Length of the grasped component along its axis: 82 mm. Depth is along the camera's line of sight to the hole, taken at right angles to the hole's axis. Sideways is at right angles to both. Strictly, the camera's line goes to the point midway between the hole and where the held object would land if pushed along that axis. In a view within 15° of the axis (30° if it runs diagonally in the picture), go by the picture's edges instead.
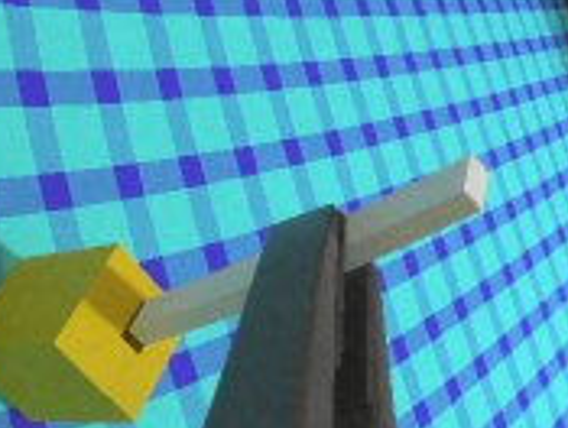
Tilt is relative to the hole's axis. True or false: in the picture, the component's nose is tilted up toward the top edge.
False
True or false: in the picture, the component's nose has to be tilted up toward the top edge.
True
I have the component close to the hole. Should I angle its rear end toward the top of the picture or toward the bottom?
Bottom
